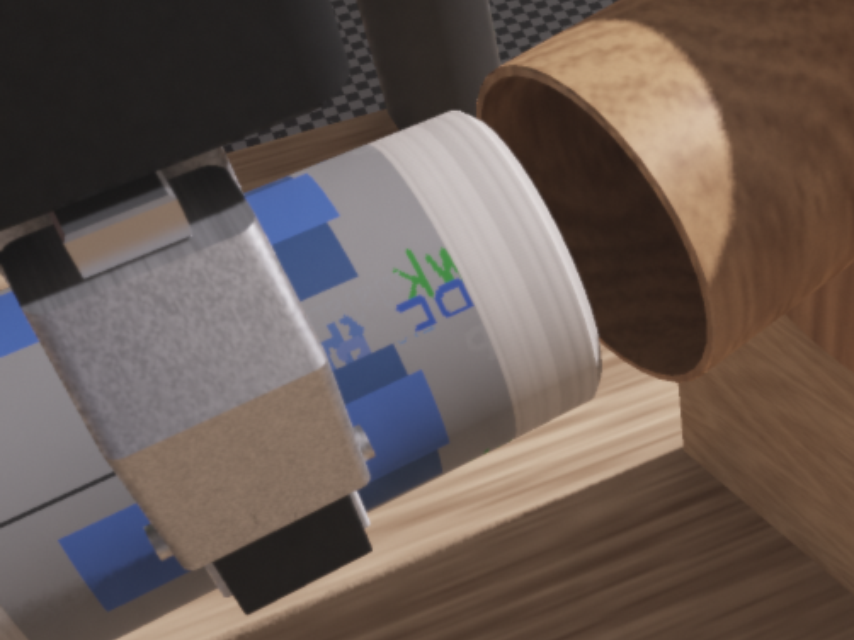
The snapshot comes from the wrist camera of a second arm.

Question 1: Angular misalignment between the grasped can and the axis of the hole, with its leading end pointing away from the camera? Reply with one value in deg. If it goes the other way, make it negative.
-8
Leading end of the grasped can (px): [529, 255]
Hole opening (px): [589, 232]
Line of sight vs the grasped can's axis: 77°
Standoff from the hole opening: 11 mm
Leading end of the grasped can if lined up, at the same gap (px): [538, 266]
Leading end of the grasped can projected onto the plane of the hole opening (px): [580, 222]
